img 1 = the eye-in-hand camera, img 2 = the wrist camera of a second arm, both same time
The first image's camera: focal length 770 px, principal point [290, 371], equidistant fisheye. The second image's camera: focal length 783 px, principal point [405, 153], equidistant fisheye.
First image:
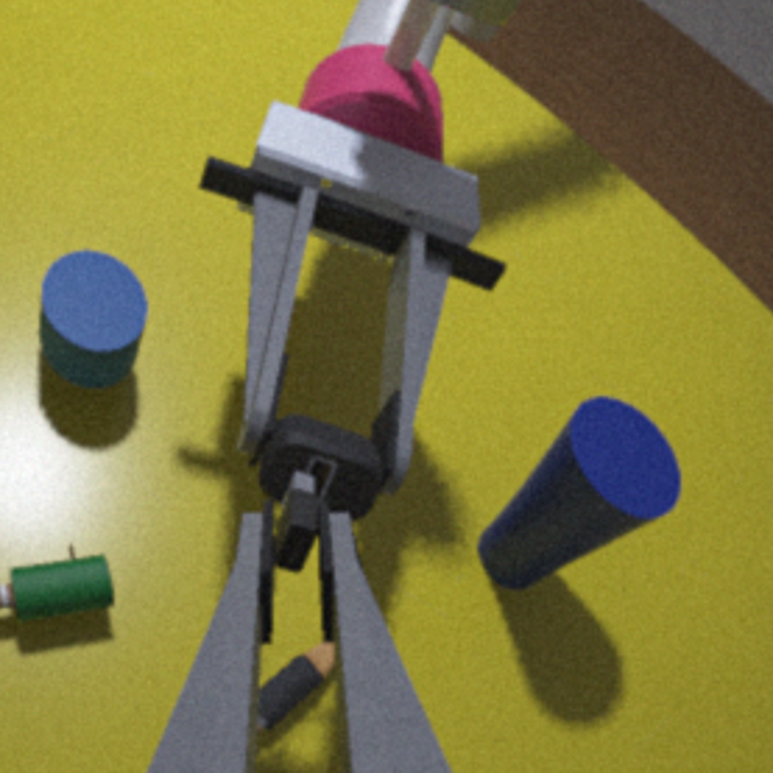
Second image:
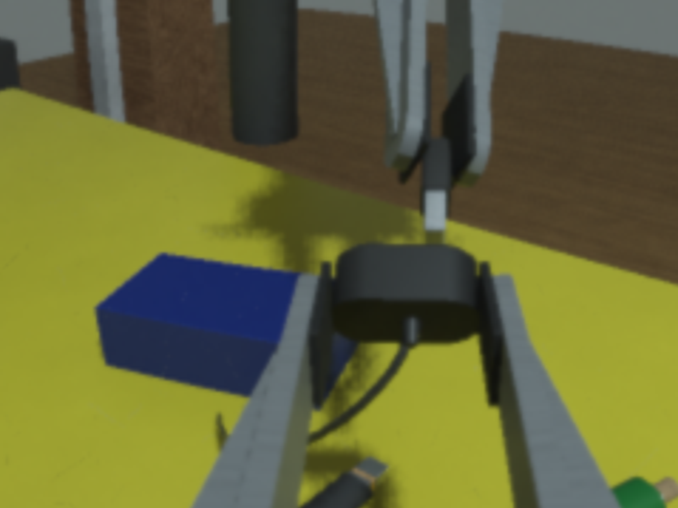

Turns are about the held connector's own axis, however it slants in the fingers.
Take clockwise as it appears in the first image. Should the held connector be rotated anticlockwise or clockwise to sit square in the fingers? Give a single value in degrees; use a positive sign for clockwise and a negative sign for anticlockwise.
-20.5
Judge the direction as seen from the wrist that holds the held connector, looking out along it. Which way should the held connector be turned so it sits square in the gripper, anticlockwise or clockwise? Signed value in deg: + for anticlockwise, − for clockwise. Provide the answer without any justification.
20.5
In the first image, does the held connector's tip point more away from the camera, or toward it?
away
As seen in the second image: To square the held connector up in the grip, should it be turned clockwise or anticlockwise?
clockwise
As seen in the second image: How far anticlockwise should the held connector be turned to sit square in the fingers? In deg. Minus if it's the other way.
-20.5
